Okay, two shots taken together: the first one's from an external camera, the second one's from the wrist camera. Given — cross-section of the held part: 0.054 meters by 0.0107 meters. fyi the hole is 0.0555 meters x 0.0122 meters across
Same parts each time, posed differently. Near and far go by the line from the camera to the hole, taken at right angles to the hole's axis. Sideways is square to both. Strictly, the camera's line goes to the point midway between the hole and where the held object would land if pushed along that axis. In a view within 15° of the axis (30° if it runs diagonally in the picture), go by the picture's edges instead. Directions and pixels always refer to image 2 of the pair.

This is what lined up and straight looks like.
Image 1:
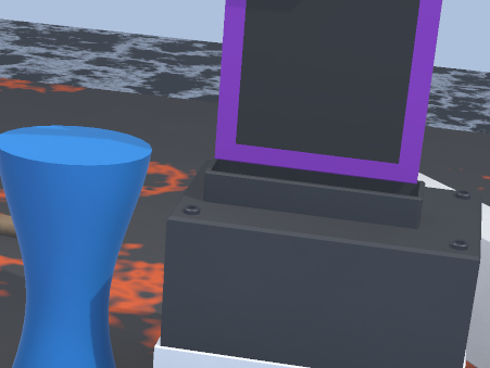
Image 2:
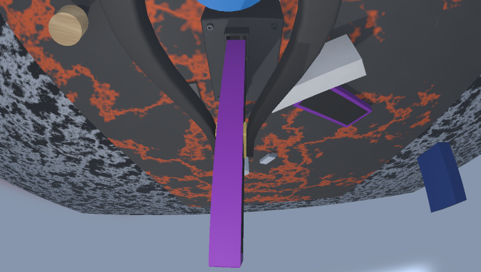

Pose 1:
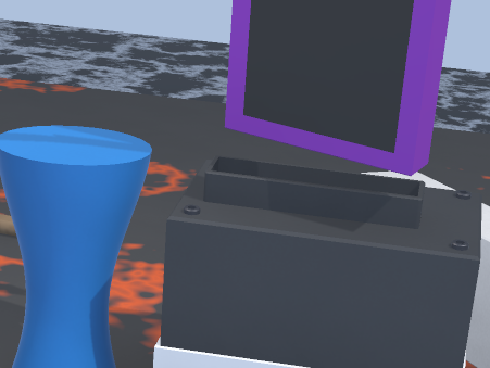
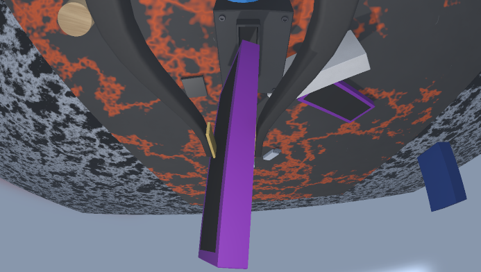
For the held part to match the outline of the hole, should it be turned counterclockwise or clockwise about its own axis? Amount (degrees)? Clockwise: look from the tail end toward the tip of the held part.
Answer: Counterclockwise, 20 degrees
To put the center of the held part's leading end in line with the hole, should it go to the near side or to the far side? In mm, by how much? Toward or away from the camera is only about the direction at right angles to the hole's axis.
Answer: Near side, 2.3 mm
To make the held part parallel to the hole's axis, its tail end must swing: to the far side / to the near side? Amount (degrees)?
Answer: 0 degrees
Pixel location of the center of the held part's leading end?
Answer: [237, 71]

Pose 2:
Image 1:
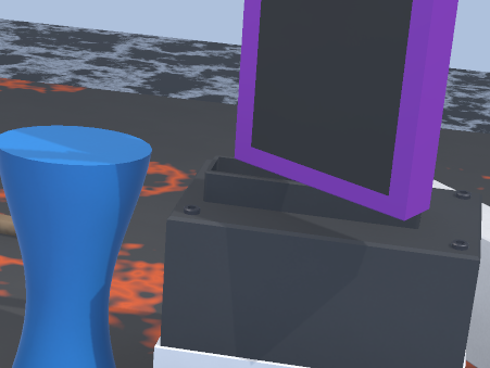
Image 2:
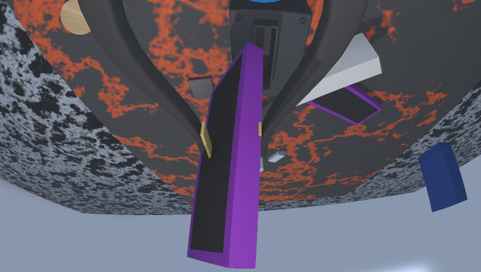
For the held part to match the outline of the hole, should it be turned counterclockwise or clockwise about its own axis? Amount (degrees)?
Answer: Counterclockwise, 30 degrees
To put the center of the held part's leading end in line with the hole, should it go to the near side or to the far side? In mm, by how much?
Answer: Near side, 5.0 mm
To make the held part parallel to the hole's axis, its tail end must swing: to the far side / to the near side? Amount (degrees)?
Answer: 0 degrees
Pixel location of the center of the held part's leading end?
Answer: [234, 72]

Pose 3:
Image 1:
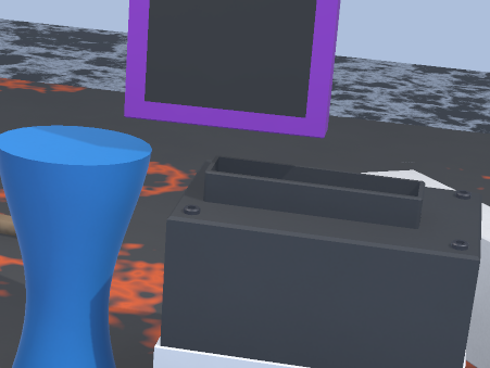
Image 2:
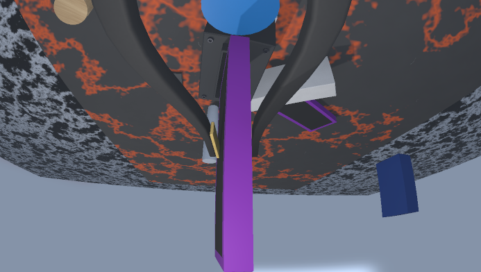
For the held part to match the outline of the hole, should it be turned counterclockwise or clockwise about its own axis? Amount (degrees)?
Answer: Clockwise, 1 degree
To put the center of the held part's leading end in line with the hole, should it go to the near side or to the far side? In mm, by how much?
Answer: Far side, 25.6 mm
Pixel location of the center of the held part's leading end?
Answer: [232, 67]

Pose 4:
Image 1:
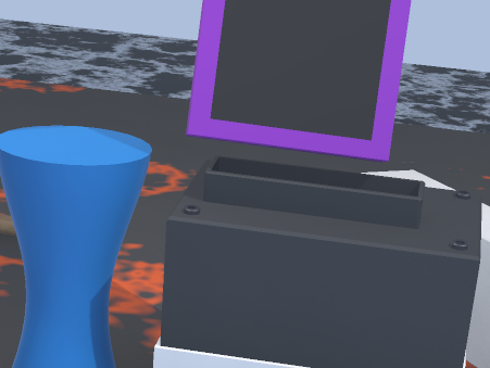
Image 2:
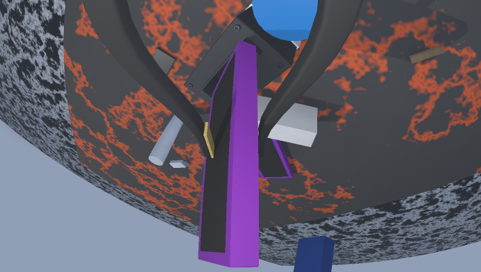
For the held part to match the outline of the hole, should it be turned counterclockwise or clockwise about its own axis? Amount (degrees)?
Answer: Clockwise, 13 degrees
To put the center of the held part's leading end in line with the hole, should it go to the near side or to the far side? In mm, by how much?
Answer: Far side, 8.6 mm
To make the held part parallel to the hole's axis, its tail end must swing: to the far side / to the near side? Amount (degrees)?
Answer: Near side, 2 degrees
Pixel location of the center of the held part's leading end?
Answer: [231, 72]
